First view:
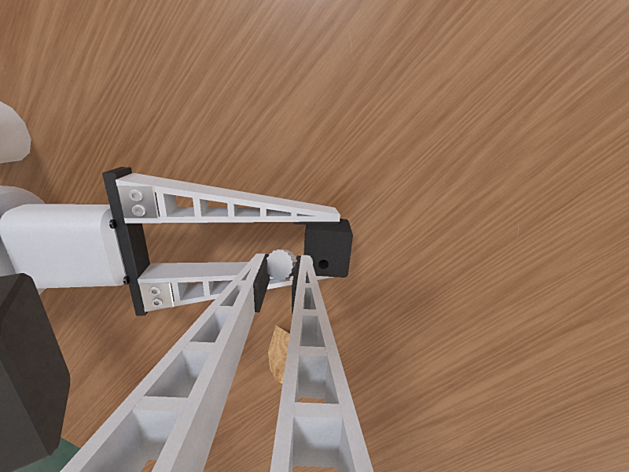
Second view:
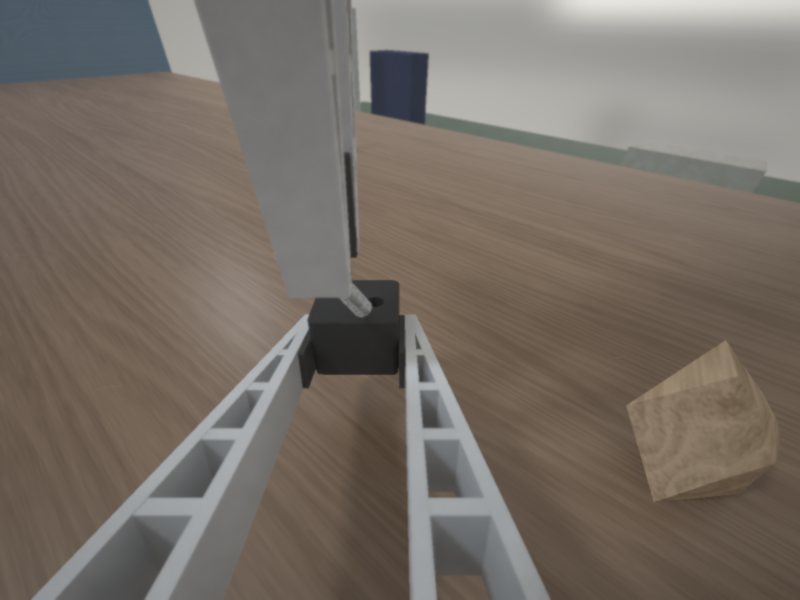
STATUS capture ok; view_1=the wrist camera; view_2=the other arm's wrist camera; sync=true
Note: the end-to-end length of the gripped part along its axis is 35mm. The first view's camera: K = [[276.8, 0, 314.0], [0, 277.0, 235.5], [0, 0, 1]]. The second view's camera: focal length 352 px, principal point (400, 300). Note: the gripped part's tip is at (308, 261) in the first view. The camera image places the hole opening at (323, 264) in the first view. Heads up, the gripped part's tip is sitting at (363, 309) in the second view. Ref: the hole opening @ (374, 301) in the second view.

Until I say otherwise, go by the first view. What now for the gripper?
Tilt the gripped part's rear end 21° to the right and 24° away from the viewer, pivoting on its tip. Shift the gripped part 0.89 cm to the right and 0.33 cm away from the viewer. Then guide it straight in.
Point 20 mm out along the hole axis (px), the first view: (324, 282)
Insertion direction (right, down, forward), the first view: [0.02, -0.38, 0.93]
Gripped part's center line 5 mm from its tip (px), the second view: (356, 301)
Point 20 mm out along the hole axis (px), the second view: (372, 249)
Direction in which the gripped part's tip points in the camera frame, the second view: [0.37, 0.50, 0.78]
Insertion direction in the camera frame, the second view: [0.00, 0.83, 0.55]
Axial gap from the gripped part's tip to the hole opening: 0.31 cm
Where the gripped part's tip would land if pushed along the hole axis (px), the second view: (364, 317)
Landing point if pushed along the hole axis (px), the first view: (308, 259)

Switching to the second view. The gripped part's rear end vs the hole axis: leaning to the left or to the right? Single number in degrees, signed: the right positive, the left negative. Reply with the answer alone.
-24

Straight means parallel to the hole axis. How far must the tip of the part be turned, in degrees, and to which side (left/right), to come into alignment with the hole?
24 degrees, left
